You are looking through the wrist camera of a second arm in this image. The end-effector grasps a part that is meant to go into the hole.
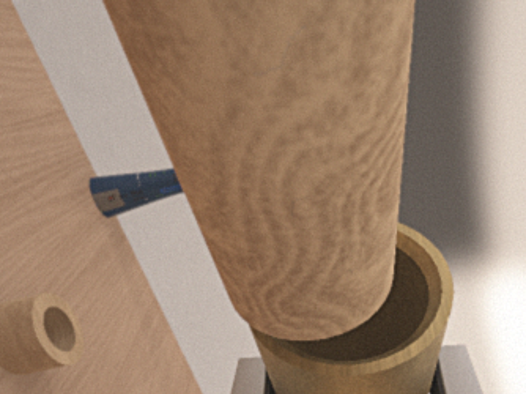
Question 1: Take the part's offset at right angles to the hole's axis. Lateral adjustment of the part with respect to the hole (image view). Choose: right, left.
Right
